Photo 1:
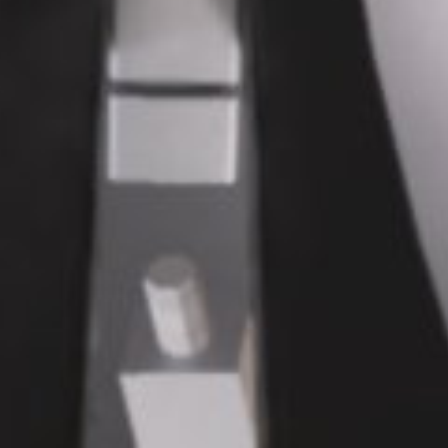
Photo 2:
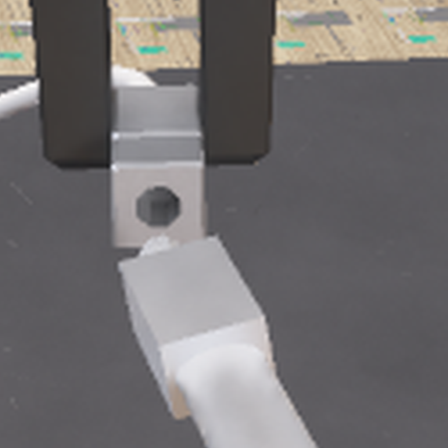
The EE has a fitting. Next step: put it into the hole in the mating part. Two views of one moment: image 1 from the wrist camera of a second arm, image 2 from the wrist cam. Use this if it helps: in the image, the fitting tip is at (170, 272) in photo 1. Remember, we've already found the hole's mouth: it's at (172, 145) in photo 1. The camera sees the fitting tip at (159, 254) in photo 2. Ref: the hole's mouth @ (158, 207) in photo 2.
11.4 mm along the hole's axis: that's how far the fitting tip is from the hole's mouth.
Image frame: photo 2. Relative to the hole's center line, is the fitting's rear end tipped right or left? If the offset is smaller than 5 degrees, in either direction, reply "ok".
right
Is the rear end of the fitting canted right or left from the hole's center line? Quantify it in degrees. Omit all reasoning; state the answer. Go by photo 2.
12 degrees right
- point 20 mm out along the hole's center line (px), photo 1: (167, 363)
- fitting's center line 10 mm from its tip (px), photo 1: (194, 375)
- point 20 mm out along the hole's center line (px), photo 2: (159, 295)
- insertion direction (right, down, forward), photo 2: [-0.08, -0.33, 0.94]
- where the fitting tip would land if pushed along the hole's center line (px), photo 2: (159, 206)
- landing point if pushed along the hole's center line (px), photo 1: (173, 145)
